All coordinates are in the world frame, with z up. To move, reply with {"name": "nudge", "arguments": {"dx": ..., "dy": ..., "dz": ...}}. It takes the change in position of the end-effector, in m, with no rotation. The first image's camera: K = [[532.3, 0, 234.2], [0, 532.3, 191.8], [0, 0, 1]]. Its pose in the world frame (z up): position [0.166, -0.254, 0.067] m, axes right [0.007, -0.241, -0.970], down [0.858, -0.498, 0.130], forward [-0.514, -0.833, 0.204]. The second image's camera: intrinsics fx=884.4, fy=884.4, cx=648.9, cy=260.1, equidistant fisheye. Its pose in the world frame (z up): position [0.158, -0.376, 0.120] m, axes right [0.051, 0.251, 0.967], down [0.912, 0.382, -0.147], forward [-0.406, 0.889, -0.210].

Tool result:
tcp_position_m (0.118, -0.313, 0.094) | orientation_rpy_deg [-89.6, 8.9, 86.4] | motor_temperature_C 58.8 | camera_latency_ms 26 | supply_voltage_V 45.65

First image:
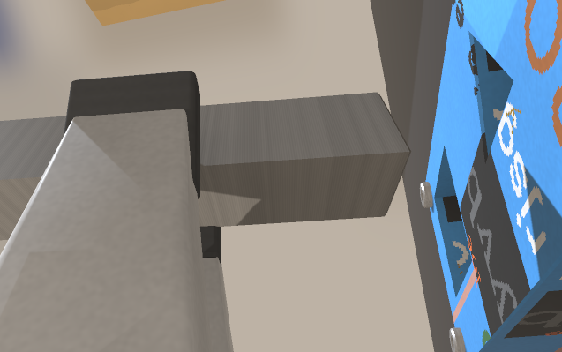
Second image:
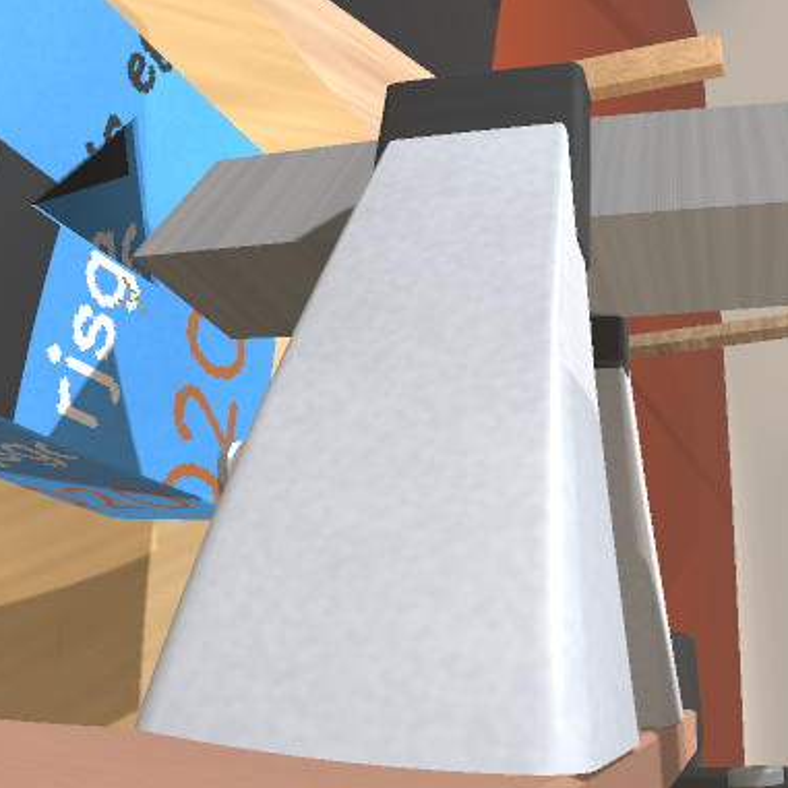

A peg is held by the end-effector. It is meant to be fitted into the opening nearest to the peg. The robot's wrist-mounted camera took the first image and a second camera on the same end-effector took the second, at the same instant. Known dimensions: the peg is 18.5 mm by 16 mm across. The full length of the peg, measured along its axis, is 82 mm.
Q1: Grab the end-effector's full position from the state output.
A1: (0.118, -0.313, 0.094)

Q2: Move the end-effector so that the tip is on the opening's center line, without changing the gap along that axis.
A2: {"name": "nudge", "arguments": {"dx": -0.008, "dy": 0.000, "dz": 0.000}}

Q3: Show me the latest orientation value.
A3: [-89.6, 8.9, 86.4]
